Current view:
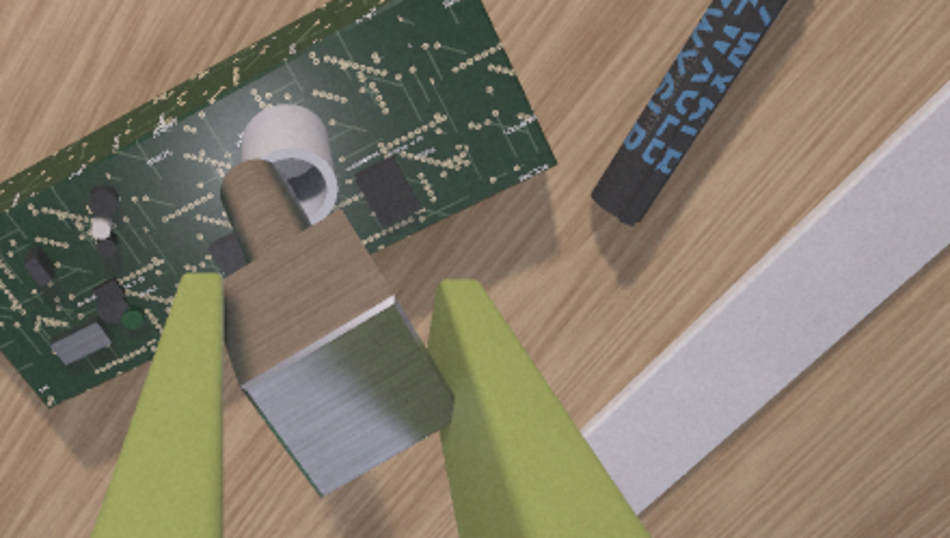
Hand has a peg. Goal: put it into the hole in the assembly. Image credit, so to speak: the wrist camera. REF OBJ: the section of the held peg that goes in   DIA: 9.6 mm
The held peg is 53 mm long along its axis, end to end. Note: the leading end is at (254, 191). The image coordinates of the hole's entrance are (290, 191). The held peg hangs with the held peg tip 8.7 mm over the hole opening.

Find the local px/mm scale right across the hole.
6.8

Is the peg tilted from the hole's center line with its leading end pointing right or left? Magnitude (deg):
Left, 10°

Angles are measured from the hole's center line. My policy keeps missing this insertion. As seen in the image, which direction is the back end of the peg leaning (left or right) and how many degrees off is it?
Right, 10 degrees

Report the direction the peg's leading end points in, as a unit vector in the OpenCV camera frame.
[-0.17, -0.48, 0.86]

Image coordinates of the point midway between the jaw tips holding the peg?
(326, 318)

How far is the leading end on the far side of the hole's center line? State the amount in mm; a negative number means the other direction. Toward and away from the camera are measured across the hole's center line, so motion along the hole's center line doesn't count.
-5

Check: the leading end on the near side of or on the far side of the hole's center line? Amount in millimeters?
Near side, 5 mm

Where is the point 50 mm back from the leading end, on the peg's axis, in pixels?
(349, 387)

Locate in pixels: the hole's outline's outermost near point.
(287, 158)

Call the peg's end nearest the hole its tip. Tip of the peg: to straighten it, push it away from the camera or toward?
Toward

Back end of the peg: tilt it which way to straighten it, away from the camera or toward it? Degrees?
Away from the camera, 2°

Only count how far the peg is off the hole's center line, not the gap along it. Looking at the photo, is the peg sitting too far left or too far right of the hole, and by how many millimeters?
Too far left, 5 mm

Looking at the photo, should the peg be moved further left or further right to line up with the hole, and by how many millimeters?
Further right, 5 mm

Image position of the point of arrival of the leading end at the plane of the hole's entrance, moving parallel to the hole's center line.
(252, 163)
